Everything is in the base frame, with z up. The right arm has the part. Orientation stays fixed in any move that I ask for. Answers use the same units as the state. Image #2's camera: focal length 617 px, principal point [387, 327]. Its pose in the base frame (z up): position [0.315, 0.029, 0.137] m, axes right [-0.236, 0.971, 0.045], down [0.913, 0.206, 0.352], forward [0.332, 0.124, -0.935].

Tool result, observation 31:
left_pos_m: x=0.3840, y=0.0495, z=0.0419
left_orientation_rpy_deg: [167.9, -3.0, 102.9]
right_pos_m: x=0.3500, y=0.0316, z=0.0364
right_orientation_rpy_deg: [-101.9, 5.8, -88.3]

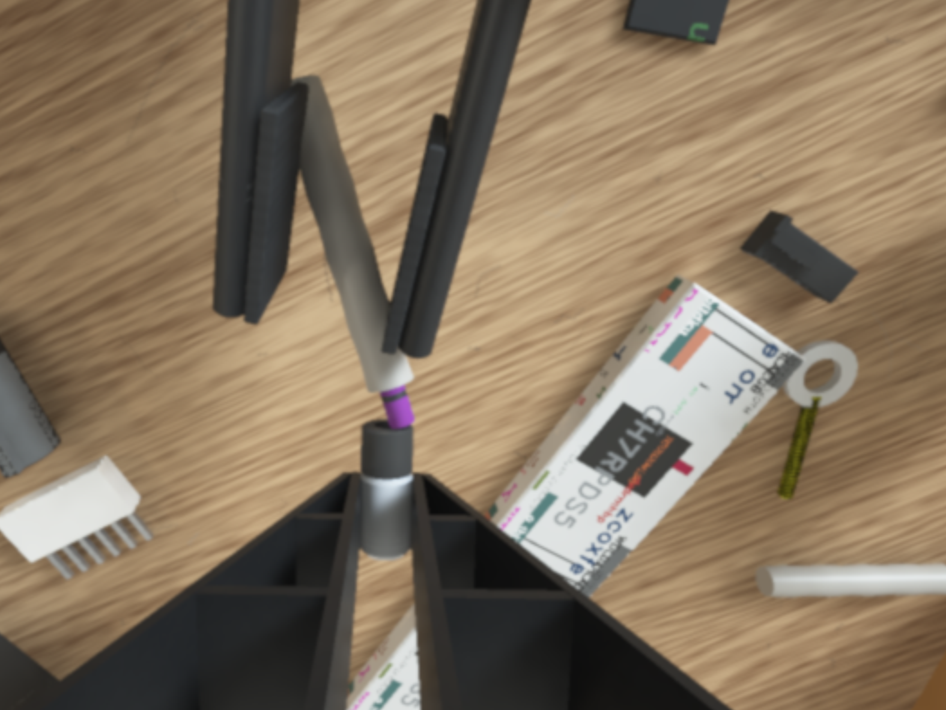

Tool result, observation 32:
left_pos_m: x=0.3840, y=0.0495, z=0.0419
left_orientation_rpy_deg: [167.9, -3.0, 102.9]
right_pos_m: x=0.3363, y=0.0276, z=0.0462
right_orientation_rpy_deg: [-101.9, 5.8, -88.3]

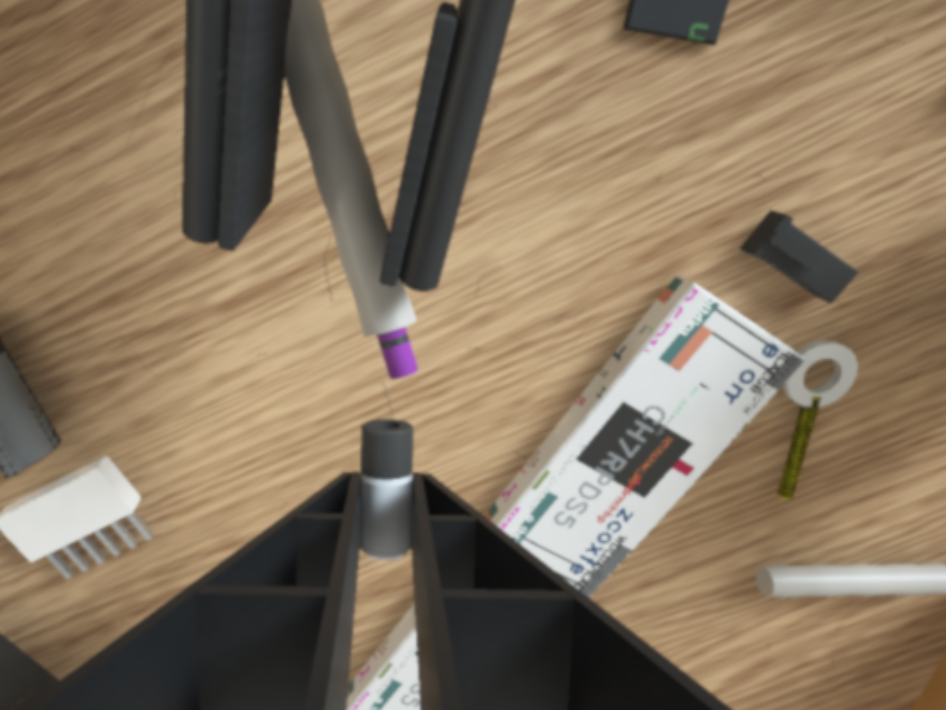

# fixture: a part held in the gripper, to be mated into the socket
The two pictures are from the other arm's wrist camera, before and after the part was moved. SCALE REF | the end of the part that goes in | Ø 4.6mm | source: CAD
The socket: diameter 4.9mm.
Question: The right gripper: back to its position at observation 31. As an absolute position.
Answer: x=0.3500, y=0.0316, z=0.0364
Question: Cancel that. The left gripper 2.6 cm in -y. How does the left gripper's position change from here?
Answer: x=0.0000, y=-0.0260, z=0.0000
